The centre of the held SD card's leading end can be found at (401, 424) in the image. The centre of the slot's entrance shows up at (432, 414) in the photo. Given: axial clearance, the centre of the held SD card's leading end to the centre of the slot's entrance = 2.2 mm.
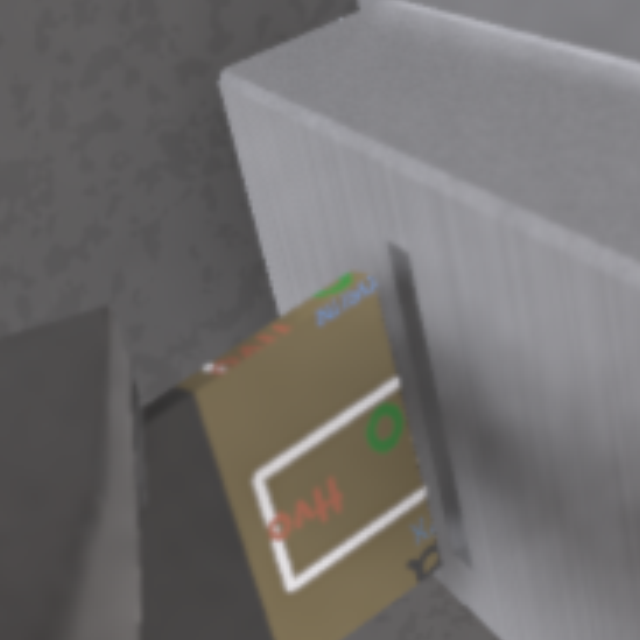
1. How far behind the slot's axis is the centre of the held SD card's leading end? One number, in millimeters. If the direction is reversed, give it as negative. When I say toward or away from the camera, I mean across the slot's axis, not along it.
+0.3
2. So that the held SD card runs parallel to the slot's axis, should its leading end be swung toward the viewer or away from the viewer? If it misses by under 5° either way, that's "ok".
toward
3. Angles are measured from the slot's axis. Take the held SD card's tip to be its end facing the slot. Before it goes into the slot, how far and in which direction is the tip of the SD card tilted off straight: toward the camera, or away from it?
16° away from the camera
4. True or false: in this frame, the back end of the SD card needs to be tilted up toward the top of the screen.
True
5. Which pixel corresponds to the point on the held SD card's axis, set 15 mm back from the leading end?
(239, 536)
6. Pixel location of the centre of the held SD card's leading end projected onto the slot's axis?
(403, 426)
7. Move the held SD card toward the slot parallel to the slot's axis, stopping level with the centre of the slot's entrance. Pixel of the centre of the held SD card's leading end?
(430, 412)
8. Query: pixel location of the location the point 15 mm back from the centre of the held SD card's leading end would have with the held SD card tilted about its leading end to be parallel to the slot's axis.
(204, 507)
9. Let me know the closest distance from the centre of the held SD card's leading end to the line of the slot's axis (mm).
0.3 mm
